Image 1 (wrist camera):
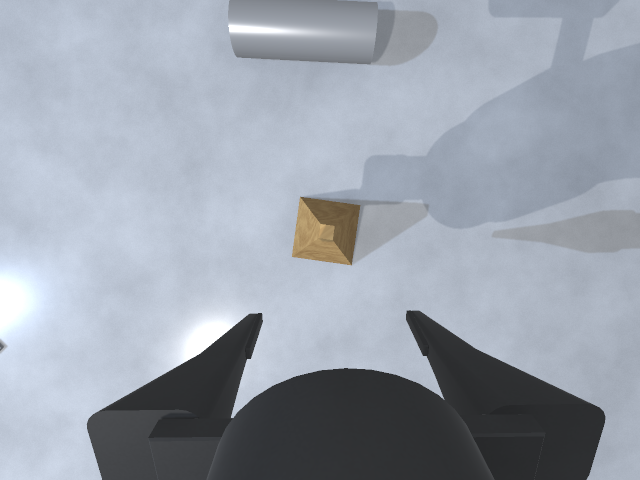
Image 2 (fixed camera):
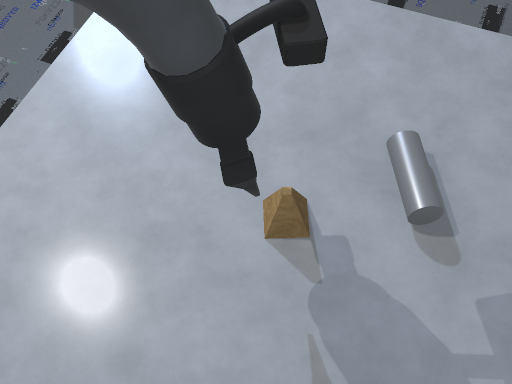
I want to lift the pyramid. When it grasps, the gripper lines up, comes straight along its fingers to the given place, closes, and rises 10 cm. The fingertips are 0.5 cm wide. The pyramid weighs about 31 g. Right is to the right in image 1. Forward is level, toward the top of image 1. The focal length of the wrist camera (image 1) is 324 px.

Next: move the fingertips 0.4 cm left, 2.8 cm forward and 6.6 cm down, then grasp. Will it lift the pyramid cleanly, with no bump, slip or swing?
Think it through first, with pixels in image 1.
Open fingertips: (275, 245) and (373, 243)
Their height above the table: 4.9 cm
Way in: clear.
The fingers overlap it by 0.2 cm from their tips.
They only catch its edge, so the first finger pushes it aside.
Answer: No
